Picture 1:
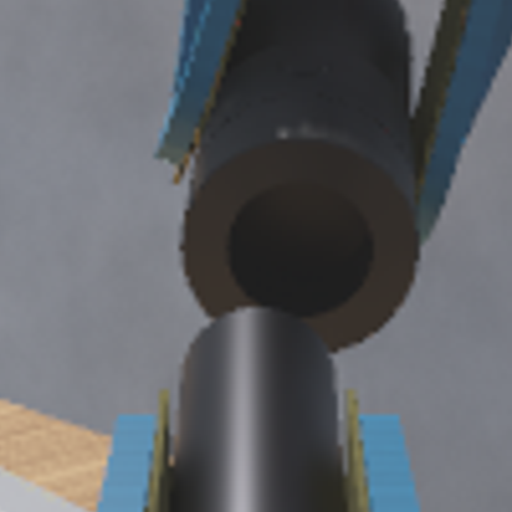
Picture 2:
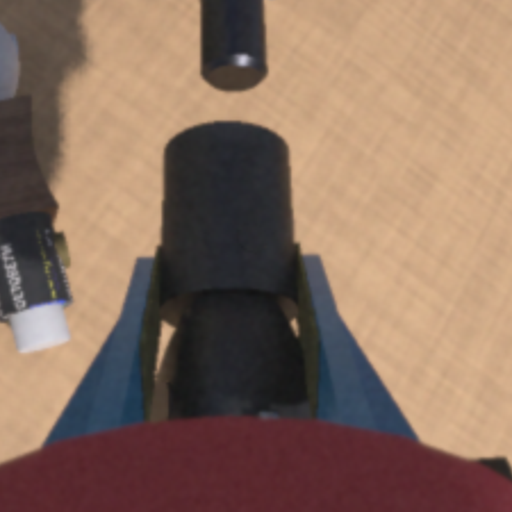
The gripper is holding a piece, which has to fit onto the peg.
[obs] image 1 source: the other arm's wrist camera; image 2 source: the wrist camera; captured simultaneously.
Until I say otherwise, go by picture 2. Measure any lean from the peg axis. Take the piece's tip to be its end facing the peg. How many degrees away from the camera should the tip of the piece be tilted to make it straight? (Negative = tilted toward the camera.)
-5°

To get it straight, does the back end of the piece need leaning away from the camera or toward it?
Away from the camera

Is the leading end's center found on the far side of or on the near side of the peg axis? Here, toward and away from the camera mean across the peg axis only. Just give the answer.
near side

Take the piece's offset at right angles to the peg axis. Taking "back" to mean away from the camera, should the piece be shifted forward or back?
back
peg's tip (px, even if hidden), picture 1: (258, 374)
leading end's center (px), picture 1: (299, 250)
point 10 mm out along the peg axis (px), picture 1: (258, 336)
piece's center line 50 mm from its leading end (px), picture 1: (307, 95)
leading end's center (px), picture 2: (226, 153)
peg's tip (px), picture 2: (234, 78)
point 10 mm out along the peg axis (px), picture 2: (236, 121)
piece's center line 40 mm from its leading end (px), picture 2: (229, 354)
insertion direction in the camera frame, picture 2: [-0.02, -0.92, 0.39]
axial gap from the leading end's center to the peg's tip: 20 mm
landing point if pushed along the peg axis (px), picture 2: (224, 62)
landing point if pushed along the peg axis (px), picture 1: (304, 319)

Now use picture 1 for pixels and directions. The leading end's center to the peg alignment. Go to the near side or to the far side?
far side

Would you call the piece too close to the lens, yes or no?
Yes
